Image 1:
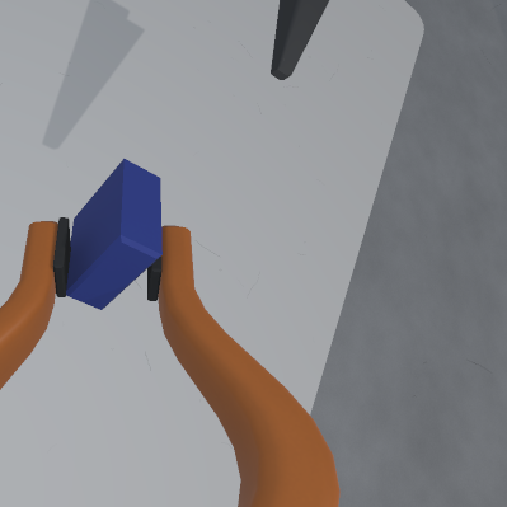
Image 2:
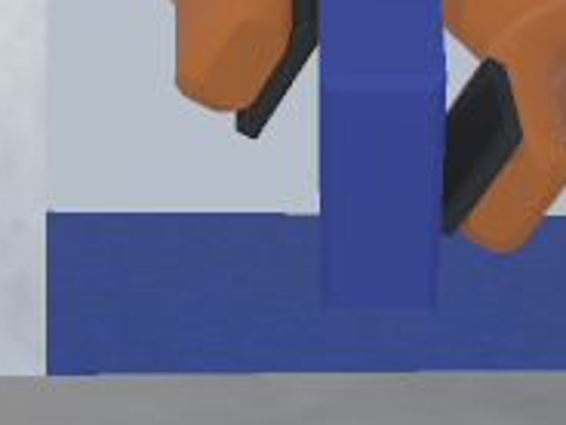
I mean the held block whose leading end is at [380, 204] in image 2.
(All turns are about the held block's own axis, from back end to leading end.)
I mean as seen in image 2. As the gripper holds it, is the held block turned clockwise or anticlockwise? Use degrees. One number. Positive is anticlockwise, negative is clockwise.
31.3
